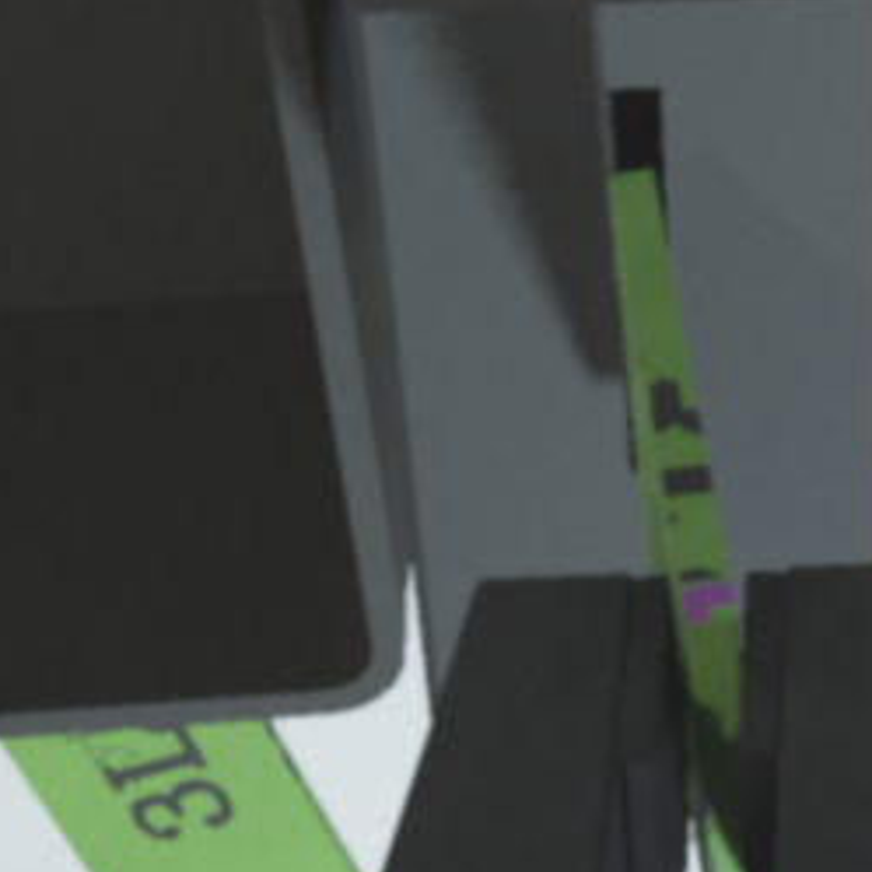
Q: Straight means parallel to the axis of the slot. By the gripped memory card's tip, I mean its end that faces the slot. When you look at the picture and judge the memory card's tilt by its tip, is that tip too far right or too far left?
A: The tip is too far left.
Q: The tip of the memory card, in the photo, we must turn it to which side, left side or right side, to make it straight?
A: right
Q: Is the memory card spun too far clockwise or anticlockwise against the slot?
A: anticlockwise
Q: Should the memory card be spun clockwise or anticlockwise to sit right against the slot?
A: clockwise
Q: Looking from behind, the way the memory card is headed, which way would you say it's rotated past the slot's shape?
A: Counterclockwise.
